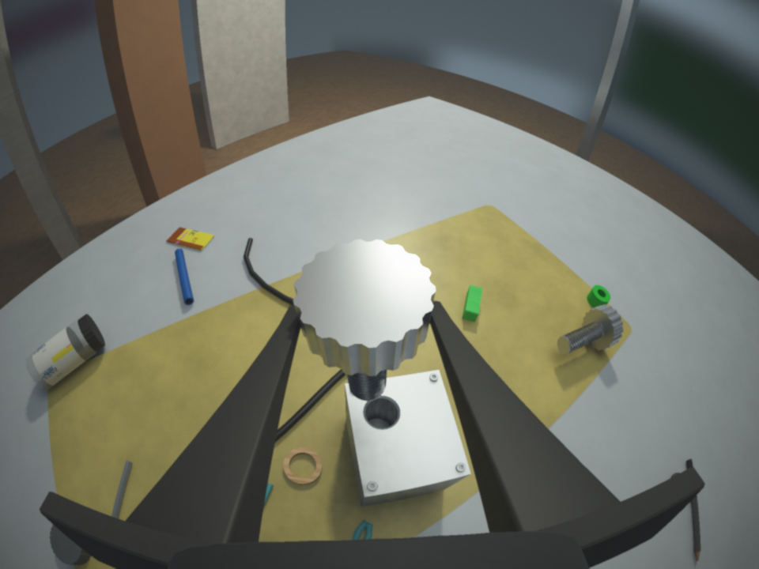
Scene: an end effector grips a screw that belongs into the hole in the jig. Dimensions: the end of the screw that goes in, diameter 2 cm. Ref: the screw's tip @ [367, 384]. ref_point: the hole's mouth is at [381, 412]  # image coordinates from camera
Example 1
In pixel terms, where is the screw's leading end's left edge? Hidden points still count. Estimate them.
[350, 381]

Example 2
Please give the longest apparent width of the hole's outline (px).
33

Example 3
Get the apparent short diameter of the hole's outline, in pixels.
30

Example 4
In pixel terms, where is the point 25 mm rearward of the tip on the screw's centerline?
[366, 361]

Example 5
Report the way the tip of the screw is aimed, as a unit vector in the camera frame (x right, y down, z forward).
[0.00, 0.66, 0.75]

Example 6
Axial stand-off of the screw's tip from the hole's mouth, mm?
42 mm

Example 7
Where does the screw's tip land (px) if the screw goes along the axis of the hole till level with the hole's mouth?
[364, 413]

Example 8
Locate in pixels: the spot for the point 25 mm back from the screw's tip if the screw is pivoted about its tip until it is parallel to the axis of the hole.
[370, 361]

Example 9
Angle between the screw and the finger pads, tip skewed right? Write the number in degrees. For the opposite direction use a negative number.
0.0

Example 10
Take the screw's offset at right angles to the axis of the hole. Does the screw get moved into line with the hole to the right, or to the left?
right

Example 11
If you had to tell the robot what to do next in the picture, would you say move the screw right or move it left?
I'd say move it right.

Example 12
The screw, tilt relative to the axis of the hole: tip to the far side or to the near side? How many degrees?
1.4 deg to the far side

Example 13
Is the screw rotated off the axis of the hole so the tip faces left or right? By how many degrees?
3.4 deg right

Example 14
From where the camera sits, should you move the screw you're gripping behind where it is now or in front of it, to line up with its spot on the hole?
Behind

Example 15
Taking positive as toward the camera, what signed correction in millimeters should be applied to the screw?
-2 mm

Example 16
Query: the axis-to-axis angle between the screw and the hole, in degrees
3.7
